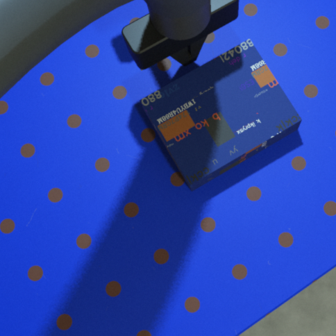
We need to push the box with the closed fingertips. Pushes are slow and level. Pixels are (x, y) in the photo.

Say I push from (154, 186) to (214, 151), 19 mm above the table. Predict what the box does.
It slides, and turns counterclockwise by about 15° (seen from above).
